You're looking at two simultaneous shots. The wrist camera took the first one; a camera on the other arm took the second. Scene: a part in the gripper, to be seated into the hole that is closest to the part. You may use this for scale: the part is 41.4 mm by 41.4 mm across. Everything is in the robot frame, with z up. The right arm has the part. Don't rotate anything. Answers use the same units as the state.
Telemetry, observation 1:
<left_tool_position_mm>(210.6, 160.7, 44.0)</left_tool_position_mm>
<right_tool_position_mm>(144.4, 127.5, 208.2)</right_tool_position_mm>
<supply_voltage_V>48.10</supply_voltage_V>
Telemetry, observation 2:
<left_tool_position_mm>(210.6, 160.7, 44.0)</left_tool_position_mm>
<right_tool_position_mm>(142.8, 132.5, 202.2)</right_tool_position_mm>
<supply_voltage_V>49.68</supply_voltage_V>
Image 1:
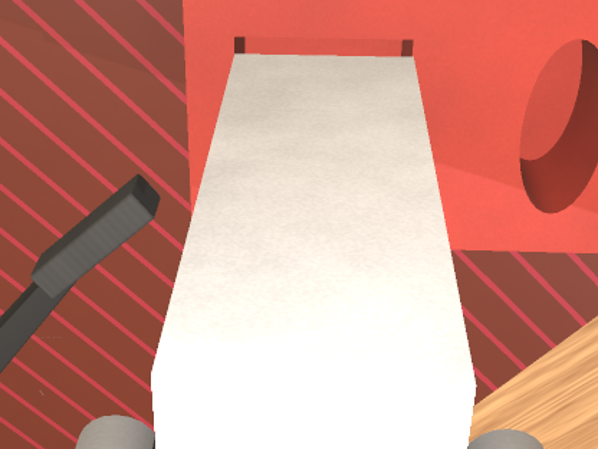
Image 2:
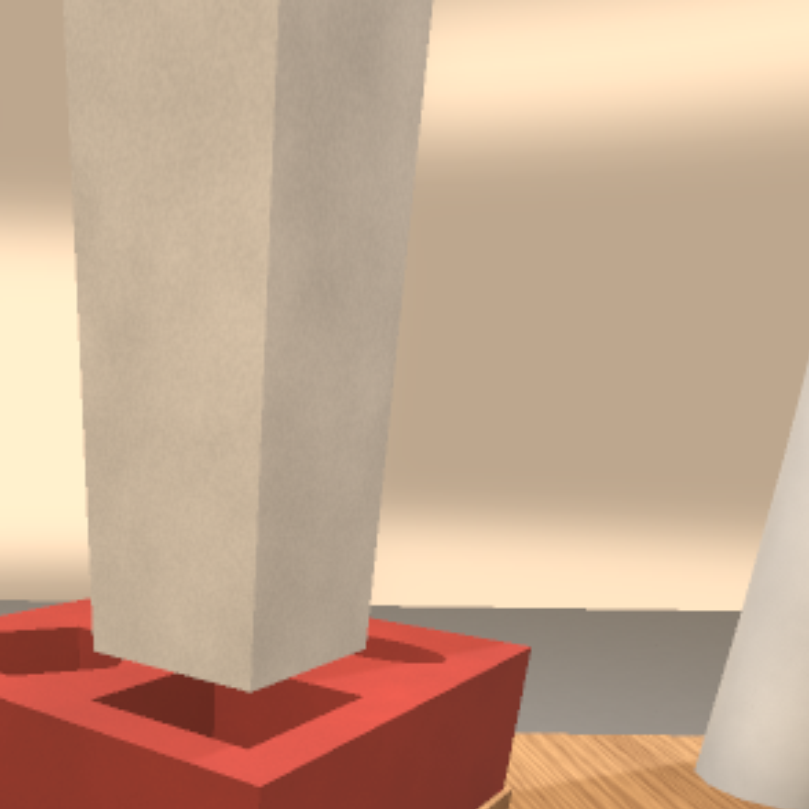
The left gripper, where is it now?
(210.6, 160.7, 44.0)
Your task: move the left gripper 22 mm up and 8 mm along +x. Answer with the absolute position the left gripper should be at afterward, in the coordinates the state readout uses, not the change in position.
(218.6, 160.7, 66.0)
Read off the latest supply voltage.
49.68 V
